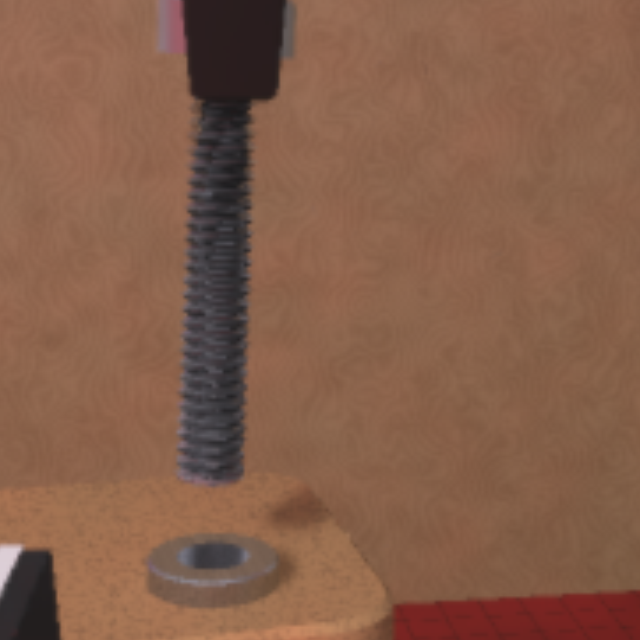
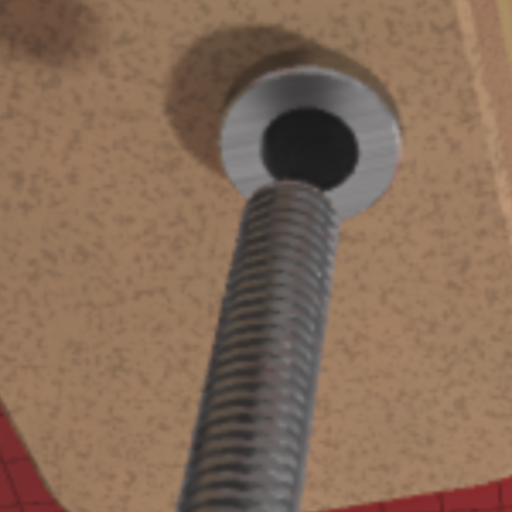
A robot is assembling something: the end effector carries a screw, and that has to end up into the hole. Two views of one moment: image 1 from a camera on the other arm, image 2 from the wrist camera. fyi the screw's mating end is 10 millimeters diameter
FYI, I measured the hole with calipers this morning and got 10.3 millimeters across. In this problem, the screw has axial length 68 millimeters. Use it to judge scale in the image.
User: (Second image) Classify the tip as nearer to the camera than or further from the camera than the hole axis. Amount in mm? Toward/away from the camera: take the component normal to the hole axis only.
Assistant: Further, 0.7 mm
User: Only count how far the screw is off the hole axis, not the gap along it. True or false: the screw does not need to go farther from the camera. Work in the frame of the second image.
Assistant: True
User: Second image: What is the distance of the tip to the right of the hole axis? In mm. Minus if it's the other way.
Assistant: -1.3
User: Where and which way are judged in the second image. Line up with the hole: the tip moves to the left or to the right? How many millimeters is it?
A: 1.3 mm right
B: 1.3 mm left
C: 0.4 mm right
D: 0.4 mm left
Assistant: A
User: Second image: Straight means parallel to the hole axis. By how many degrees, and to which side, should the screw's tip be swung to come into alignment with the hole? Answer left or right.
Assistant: 3 degrees, left
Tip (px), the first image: (209, 477)
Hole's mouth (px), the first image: (213, 555)
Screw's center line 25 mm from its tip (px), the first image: (216, 304)
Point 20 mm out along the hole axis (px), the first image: (214, 421)
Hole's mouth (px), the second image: (309, 151)
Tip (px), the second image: (291, 220)
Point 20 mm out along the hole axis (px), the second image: (300, 269)
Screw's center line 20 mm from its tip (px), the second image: (268, 345)
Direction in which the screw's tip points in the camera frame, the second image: [0.03, -0.69, 0.72]
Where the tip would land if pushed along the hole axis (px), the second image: (296, 156)
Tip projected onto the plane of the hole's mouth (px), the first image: (209, 552)
